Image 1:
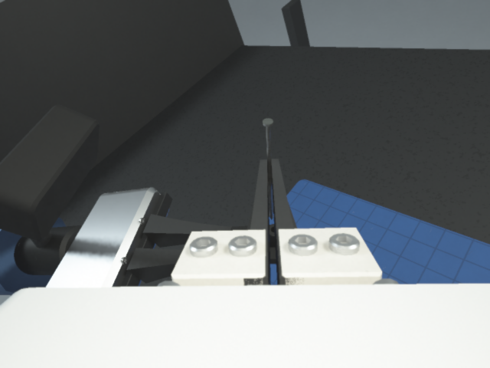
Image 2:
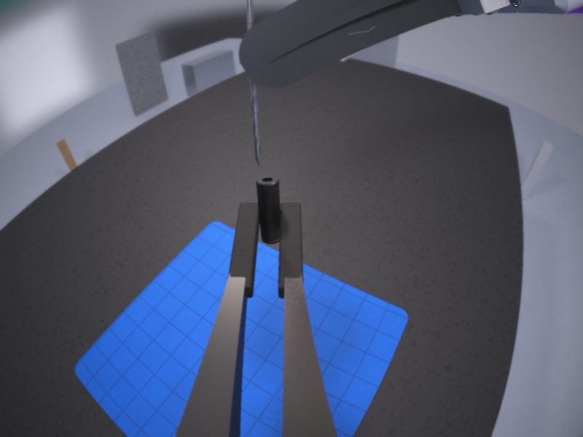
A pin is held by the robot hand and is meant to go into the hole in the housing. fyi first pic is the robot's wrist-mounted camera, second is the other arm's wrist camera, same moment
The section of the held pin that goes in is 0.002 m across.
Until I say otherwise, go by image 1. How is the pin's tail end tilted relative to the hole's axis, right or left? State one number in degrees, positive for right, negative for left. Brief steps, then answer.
Tip at (271, 219)
50 mm back along its center line: (269, 159)
If it were straight, that would be at (269, 159)
The difference has a component of 0.0 px left
At about 2.09 px/mm, that's 0.0 / 2.09 = 0.0 mm
Its tail end leans asin(0.0 / 50) = 0° that way
So: 0

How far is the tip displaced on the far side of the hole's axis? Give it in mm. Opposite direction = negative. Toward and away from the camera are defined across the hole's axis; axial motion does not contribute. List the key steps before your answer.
Image 1: tip at (271, 219), hole at (274, 229)
Image 2: tip at (259, 166), hole at (267, 179)
Let g be the gap along the axis, d the offset away from image 1's camera, and s the offset to the right in image 1
s ≈ -1.4 mm
In image 1 it looks 5.8 mm out along the axis: 0.54 g + 0.84 d + 0.01 s = 5.8
In image 2 it looks 5.2 mm out along the axis: 0.92 g - 0.01 d + 0.39 s = 5.2
Solving: g = 6.3 mm, d = 2.9 mm
So: 2.9
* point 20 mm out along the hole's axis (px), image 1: (273, 209)
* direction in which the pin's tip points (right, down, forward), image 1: [0.09, 0.66, 0.74]
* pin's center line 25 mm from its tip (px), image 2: (254, 100)
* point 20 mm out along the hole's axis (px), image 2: (264, 129)
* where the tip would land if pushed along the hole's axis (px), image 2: (260, 181)
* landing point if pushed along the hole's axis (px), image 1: (271, 225)
